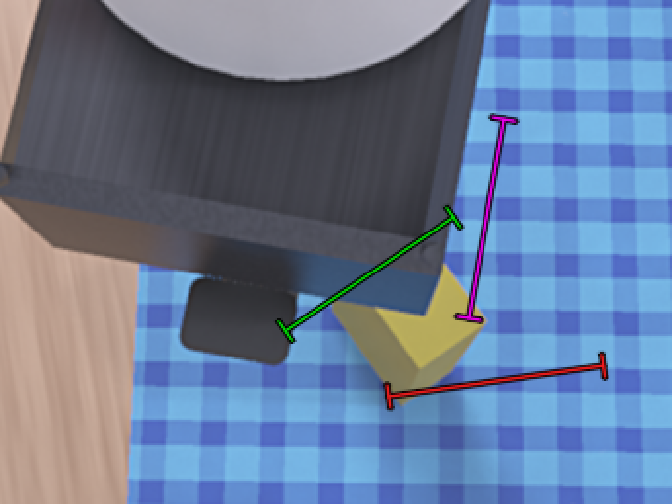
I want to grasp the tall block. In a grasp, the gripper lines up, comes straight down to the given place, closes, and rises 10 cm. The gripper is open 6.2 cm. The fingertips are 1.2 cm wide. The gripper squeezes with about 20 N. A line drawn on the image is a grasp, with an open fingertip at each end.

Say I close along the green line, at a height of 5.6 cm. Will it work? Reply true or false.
true
